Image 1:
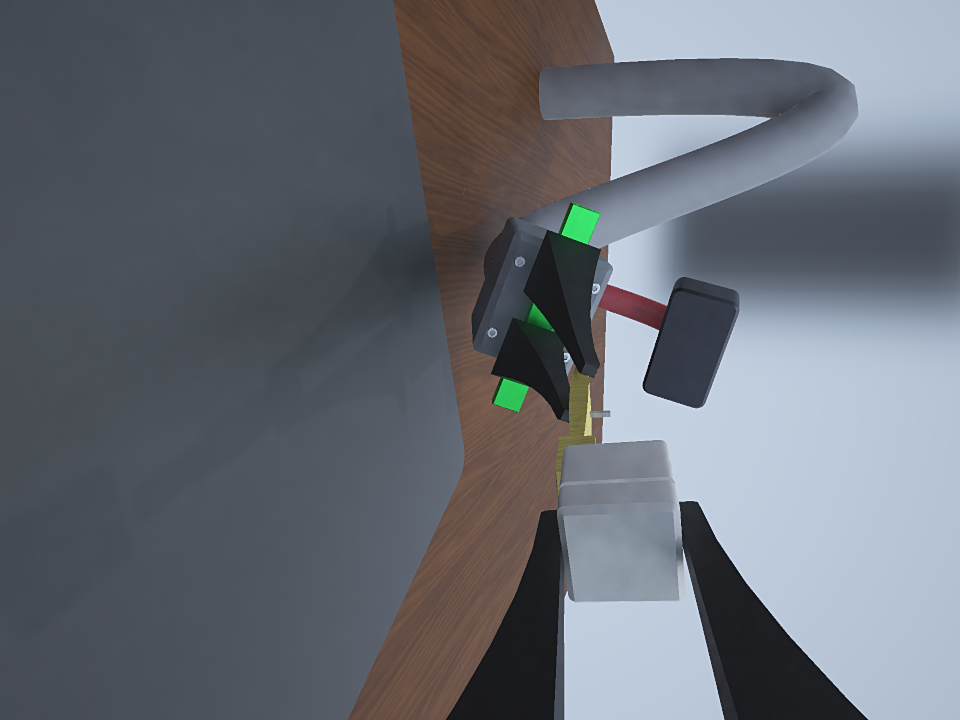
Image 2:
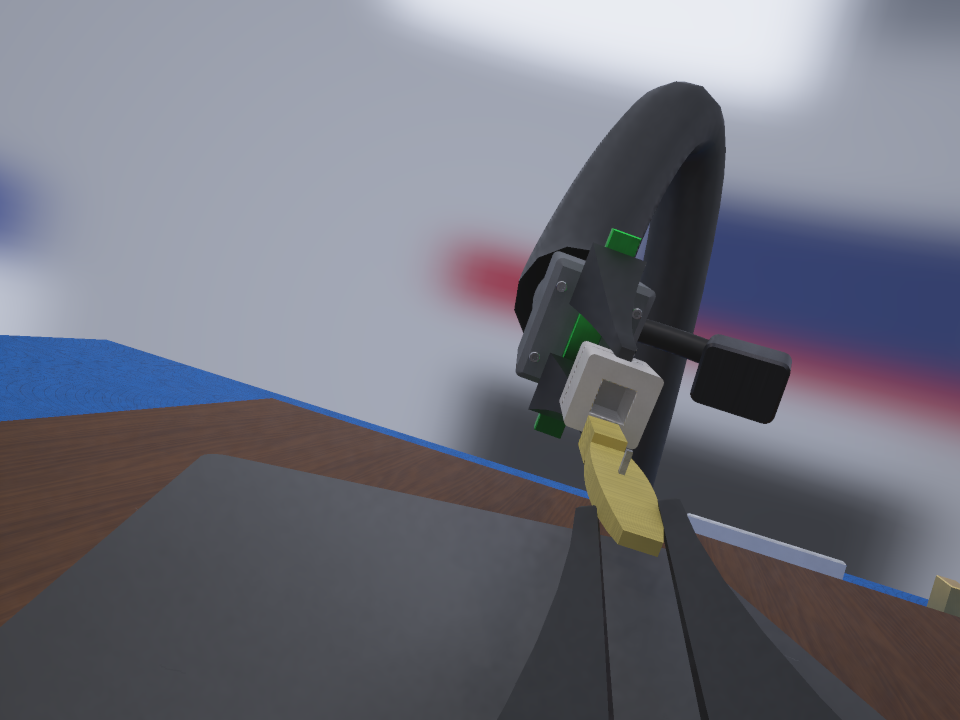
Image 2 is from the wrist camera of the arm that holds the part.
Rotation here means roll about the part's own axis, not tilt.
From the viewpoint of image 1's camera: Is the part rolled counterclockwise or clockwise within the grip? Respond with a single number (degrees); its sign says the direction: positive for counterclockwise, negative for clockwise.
26
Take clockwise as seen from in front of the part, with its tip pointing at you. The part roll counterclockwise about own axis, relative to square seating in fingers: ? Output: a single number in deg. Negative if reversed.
26
